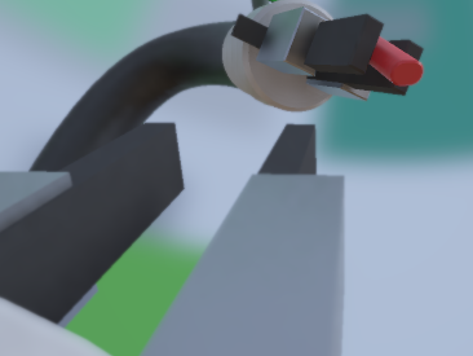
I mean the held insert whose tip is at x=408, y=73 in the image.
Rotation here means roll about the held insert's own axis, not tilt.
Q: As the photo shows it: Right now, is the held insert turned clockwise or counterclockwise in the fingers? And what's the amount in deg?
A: Counterclockwise, 26 deg
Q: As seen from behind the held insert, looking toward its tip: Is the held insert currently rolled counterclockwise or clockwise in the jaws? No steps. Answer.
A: Clockwise
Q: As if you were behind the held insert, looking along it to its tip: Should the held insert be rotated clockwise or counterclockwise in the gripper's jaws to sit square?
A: Counterclockwise
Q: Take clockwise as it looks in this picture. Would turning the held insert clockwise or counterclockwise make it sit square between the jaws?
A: Clockwise
